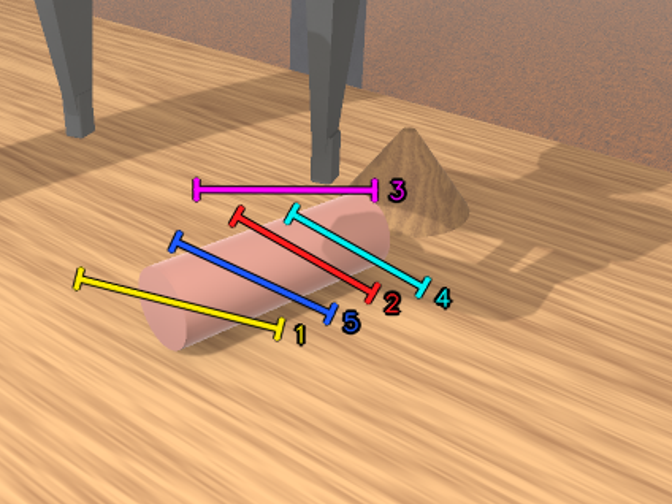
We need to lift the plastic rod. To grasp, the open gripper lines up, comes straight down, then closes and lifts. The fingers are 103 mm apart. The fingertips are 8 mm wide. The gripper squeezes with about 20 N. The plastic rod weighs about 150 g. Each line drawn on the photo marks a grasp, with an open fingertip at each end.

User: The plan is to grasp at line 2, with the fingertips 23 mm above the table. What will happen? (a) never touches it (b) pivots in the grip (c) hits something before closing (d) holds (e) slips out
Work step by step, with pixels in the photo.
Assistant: Open fingertips: (236, 216) and (372, 293)
Way in: clear.
The fingers overlap it by 19 mm from their tips.
Width at the pads: 40 mm
Once gripped, the pads press on it about 5° from head-on.
Weight: about 150 g
Center of mass: (270, 265), 18 mm horizontally from the middle of where it's gripped
The pads can hold that.
Answer: d
